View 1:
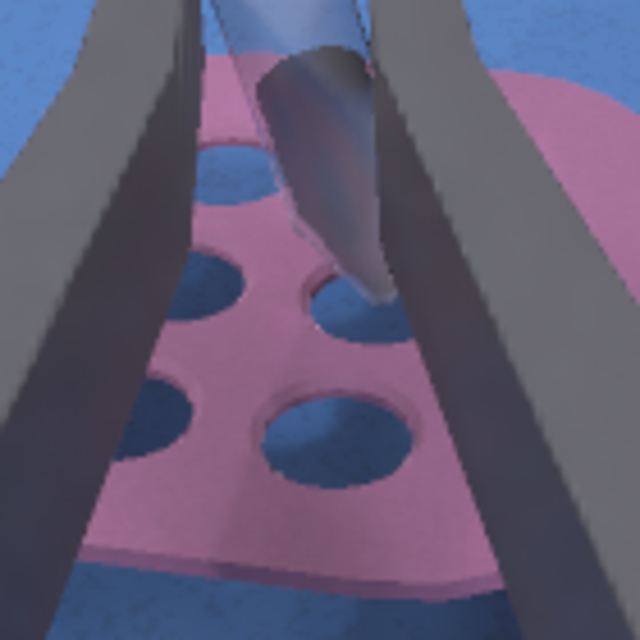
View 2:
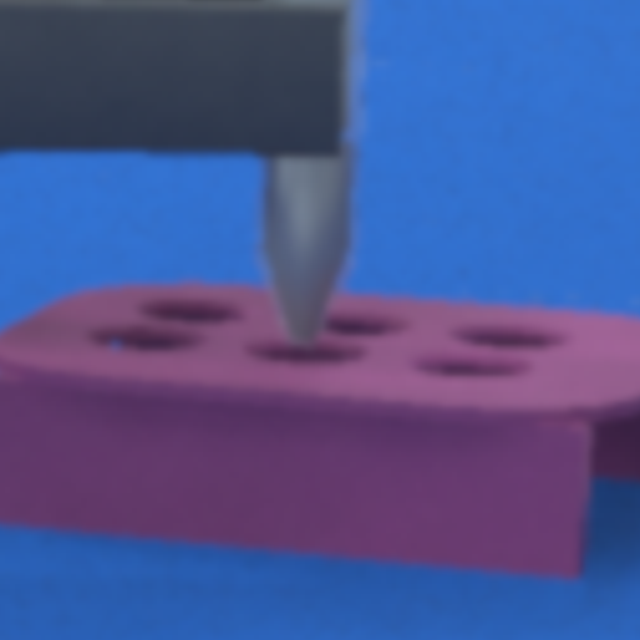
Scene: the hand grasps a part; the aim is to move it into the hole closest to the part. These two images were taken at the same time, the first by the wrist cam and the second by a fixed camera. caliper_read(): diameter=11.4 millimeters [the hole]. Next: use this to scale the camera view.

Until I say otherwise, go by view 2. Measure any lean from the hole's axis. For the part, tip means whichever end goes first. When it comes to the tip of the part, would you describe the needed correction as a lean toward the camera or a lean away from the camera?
Away
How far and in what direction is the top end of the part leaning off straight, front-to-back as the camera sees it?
14° away from the camera
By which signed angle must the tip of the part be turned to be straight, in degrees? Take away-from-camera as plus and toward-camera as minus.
+14°
